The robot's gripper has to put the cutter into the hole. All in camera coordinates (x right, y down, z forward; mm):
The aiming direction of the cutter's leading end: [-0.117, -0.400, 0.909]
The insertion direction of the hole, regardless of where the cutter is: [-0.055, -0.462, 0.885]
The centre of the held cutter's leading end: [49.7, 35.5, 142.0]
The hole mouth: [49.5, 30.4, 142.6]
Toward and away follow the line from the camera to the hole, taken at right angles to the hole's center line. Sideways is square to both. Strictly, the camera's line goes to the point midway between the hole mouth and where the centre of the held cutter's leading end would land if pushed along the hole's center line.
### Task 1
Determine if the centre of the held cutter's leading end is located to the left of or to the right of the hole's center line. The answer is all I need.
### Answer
left
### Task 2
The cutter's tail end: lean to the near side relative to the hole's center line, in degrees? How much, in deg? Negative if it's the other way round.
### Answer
1
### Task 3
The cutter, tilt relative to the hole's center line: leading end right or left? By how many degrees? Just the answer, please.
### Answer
5° left
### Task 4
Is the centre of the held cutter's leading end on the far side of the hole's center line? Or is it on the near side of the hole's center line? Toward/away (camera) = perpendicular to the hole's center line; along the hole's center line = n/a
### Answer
far side
